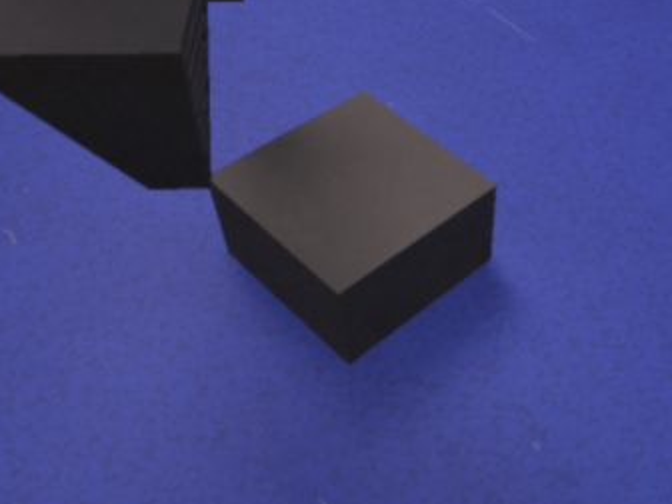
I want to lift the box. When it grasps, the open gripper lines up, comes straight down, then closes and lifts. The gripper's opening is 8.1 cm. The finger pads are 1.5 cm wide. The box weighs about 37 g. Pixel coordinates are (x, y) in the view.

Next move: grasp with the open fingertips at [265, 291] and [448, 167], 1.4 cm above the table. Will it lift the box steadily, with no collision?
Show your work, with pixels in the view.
Way in: clear.
The fingers overlap it by 2.2 cm from their tips.
Width at the pads: 6.3 cm
Once gripped, the pads press on it head-on.
Weight: about 37 g
Center of mass: [356, 220], 0.0 cm horizontally from the middle of where it's gripped
The pads can hold that.
Answer: Yes.
